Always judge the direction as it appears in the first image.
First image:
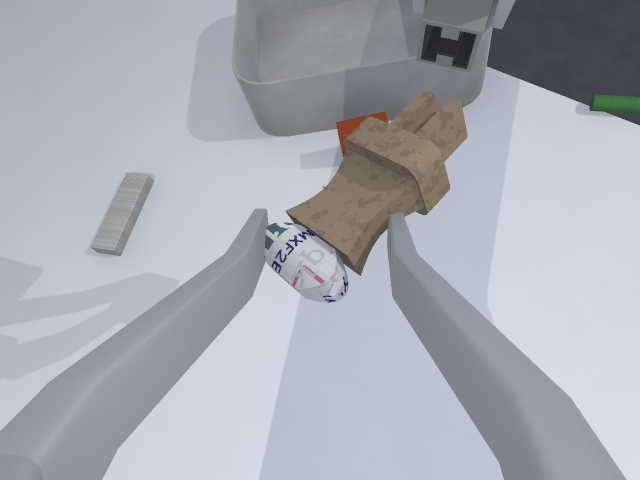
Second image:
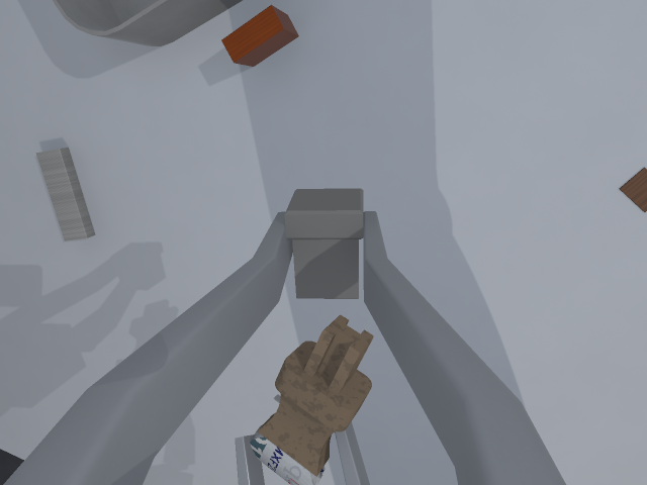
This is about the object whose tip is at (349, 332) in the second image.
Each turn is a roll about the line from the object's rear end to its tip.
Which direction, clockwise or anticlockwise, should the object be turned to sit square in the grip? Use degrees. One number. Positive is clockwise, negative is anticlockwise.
+24

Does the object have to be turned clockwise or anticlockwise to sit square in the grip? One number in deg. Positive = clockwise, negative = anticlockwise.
+24

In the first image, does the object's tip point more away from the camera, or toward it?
away
